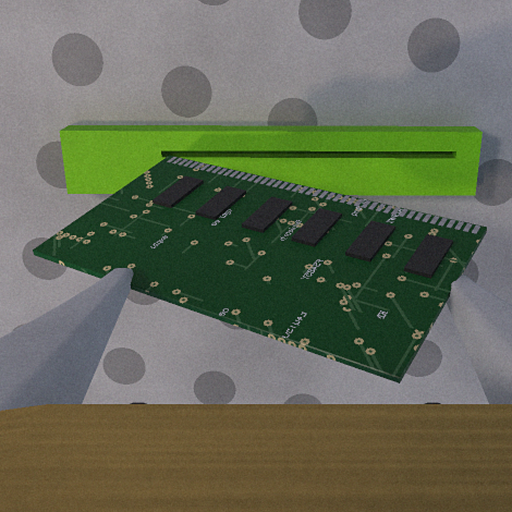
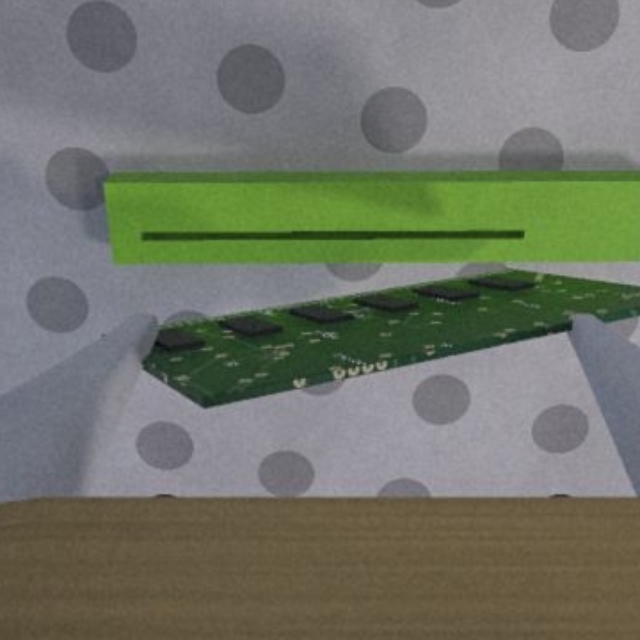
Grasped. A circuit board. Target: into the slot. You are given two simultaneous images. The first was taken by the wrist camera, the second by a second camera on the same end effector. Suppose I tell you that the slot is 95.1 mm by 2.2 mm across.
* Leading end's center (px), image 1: x=309, y=189
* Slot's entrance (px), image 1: x=308, y=154
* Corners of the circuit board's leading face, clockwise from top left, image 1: x=176, y=156, x=477, y=224, x=476, y=230, x=177, y=161
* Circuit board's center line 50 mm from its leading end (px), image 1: x=199, y=297
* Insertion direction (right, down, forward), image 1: [0.02, -0.38, 0.93]
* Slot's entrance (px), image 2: x=332, y=235
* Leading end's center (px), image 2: x=331, y=301
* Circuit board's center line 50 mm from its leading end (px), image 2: x=479, y=338
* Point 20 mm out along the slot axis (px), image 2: x=331, y=265
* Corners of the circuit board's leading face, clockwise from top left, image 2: x=113, y=332, x=501, y=269, x=502, y=276, x=114, y=341
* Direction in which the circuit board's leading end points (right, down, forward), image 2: [-0.50, -0.12, 0.86]
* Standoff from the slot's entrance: 40 mm
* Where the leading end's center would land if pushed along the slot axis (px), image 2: x=333, y=235
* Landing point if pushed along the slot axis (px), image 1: x=307, y=154
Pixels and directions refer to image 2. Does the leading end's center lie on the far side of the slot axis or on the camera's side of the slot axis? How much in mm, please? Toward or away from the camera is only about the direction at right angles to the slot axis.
0 mm
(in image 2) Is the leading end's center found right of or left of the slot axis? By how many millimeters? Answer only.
0 mm
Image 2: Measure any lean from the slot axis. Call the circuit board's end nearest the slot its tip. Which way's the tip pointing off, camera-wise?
Away from the camera.
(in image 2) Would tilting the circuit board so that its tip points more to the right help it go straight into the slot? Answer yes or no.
yes
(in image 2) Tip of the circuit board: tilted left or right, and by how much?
Left by 28.2°
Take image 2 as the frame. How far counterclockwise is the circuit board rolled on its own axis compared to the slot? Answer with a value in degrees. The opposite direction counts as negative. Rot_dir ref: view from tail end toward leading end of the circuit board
0.0
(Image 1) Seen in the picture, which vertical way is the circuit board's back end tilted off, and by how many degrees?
Down, 13.8°
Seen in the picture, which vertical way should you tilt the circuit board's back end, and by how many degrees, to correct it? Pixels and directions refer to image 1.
Up, 13.8°
